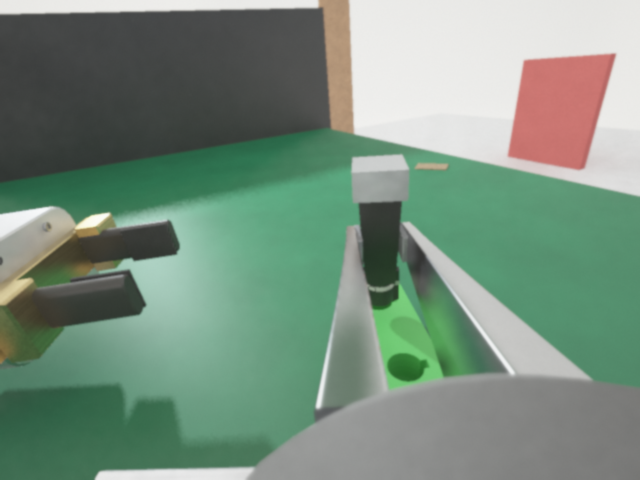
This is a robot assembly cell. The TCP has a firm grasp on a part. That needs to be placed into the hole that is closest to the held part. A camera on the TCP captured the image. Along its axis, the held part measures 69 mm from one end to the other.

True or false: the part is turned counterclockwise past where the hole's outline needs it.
False
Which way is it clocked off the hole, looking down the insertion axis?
Clockwise
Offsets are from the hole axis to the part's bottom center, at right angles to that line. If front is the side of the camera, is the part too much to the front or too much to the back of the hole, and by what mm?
Too much to the front, 7.1 mm.
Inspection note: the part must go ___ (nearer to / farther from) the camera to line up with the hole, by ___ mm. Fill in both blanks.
Farther from, 7.1 mm
